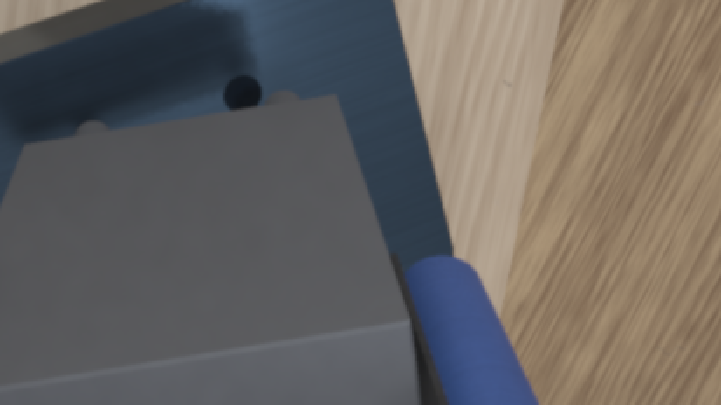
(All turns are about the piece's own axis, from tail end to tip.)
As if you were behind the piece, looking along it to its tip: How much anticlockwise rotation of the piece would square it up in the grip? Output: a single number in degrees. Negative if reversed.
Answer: -9
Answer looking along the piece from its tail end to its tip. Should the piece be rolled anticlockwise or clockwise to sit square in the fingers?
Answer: clockwise
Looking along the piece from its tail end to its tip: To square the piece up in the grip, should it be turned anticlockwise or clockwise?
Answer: clockwise
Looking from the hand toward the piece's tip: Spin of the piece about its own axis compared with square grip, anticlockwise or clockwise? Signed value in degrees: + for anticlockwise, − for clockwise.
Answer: +9
